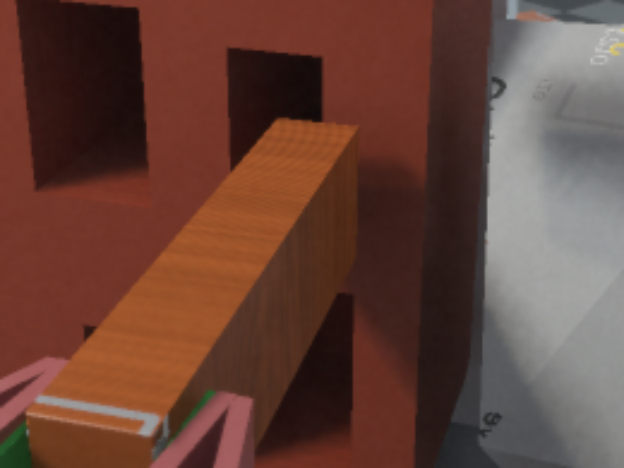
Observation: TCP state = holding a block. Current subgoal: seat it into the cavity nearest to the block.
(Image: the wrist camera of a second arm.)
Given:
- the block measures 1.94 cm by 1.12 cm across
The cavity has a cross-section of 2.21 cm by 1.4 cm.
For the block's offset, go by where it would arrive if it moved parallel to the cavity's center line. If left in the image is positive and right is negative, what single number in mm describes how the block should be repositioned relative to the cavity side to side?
+7.9 mm
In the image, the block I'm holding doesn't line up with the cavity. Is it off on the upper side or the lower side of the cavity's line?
lower
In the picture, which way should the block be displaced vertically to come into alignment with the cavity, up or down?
Up
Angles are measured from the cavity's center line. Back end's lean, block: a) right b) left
a
